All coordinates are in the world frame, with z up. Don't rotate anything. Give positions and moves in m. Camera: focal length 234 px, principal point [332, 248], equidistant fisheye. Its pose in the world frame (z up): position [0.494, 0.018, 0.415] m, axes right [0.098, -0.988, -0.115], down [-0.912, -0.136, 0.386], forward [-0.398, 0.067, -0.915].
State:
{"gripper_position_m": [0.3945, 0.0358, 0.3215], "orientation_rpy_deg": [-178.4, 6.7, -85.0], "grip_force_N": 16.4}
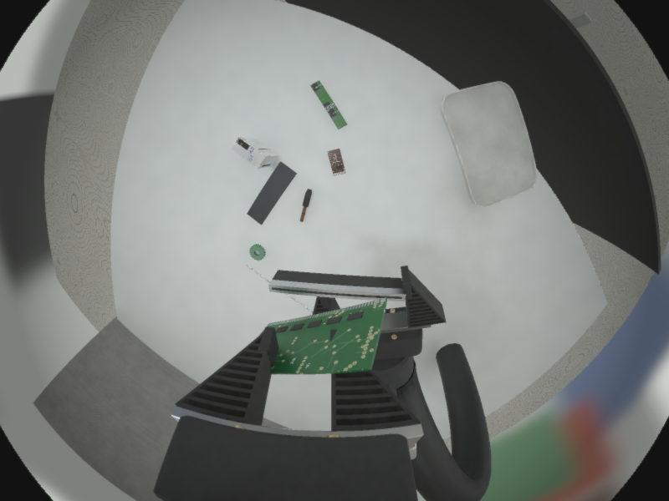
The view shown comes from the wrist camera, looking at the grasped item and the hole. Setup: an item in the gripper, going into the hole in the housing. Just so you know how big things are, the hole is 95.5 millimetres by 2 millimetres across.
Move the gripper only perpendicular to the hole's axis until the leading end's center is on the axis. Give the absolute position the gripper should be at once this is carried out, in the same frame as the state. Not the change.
[0.4002, 0.0274, 0.3216]

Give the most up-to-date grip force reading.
16.4 N

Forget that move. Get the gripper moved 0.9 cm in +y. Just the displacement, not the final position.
[0.0000, 0.0090, 0.0000]
